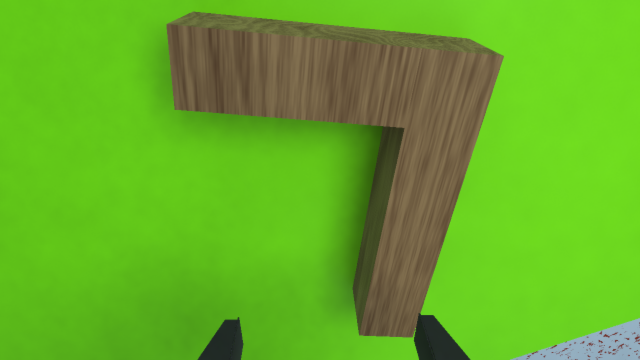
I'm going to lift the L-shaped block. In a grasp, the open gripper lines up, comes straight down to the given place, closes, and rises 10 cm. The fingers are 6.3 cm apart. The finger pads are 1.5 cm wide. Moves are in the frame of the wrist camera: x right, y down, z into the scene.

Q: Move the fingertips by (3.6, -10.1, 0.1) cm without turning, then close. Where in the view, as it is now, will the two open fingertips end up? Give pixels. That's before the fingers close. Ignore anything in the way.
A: (341, 50) and (513, 49)

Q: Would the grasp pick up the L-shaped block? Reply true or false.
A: false

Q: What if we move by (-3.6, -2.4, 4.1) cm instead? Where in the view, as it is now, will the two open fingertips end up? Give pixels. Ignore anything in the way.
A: (182, 245) and (317, 242)

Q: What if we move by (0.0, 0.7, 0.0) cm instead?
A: (241, 350) and (416, 345)

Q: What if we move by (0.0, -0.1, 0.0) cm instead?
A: (241, 327) and (416, 323)

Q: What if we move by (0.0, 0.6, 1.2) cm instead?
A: (247, 335) and (408, 331)
